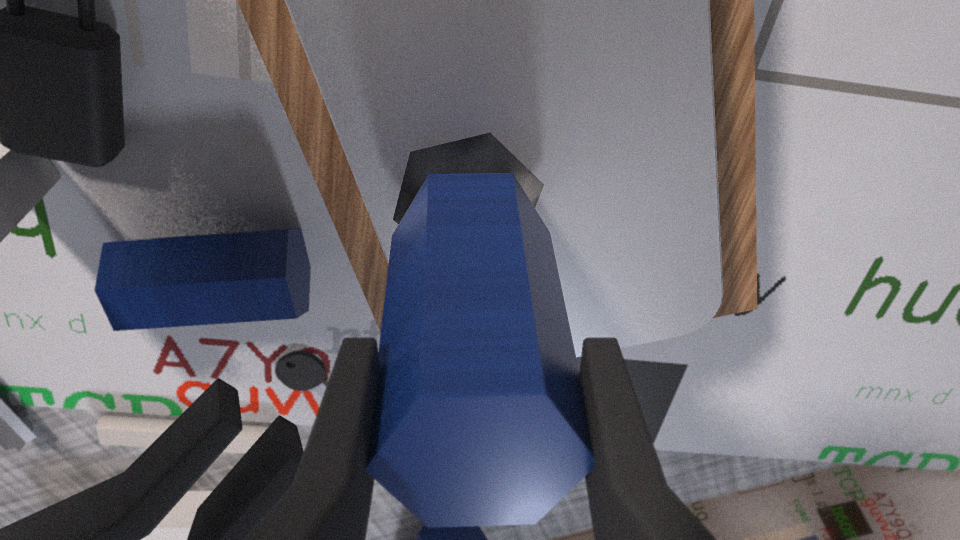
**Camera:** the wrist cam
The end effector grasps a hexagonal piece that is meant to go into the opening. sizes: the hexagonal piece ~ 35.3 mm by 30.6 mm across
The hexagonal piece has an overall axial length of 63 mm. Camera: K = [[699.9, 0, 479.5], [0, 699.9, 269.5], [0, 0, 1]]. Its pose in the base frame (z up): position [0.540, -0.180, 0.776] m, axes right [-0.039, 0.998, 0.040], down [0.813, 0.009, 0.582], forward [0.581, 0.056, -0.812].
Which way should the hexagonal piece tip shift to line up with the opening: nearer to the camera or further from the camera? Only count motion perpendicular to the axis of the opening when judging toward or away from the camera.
nearer
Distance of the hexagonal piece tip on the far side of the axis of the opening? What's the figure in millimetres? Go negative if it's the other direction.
3.4
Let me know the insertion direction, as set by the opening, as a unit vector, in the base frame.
[0.00, 0.00, -1.00]
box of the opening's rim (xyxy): [394, 134, 540, 262]
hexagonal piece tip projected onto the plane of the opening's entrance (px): (470, 214)
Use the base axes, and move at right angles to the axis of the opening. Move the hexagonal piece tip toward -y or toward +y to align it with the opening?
-y
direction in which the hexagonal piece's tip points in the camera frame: [-0.04, -0.60, 0.80]
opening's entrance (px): (467, 202)
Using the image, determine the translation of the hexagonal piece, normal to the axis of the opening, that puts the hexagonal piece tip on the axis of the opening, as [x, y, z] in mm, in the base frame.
[-3.4, -0.7, 0.0]
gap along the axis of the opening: 8.2 mm
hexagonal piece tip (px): (471, 233)
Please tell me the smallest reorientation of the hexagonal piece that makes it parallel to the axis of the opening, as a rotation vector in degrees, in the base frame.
[0, -1, 0]
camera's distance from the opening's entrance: 16.2 cm
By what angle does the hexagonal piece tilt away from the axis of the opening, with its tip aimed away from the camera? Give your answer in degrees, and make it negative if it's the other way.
-1
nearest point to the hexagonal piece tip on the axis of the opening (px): (468, 221)
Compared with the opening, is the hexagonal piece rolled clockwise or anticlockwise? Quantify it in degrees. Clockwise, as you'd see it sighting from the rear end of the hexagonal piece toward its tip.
clockwise, 14°
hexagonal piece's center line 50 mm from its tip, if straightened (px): (480, 397)
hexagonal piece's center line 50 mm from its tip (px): (478, 401)
